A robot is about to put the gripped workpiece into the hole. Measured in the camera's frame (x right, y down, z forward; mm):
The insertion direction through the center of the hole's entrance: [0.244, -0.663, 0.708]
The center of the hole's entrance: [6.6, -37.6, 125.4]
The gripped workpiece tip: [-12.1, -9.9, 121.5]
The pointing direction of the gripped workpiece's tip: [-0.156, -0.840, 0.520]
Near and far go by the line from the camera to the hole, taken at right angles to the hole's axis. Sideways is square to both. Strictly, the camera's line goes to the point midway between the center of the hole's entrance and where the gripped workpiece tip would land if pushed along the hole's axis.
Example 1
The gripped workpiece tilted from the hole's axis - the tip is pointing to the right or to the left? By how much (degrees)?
27° left
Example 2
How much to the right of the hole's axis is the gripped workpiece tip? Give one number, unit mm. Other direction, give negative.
-4.9
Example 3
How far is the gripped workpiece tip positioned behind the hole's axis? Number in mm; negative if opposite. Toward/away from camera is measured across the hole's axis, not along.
21.2
